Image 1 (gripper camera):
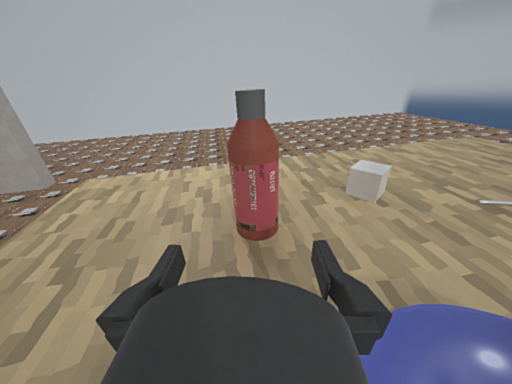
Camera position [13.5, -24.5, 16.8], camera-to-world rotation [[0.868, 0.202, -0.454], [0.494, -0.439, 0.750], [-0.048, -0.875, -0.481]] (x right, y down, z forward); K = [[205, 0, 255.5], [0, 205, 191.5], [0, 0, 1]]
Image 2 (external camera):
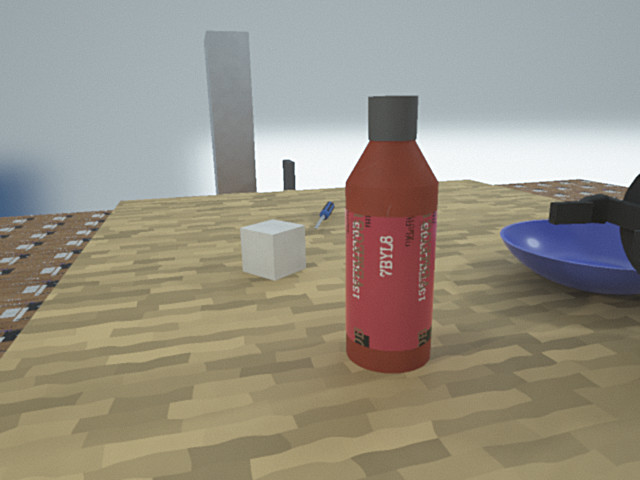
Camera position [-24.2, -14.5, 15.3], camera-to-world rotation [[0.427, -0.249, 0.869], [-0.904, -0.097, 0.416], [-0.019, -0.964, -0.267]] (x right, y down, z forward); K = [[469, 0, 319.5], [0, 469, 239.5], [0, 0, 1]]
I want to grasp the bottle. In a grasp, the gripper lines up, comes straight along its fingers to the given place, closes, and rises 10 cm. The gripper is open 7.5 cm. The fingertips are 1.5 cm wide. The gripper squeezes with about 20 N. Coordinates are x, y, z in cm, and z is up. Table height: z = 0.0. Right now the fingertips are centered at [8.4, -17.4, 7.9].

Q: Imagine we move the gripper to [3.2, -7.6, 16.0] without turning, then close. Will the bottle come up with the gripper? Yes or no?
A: No

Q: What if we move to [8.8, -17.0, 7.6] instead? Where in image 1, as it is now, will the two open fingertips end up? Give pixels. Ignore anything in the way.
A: [195, 256] and [320, 253]

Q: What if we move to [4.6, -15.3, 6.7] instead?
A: [173, 231] and [269, 228]

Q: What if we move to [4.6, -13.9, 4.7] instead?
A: [191, 240] and [277, 237]
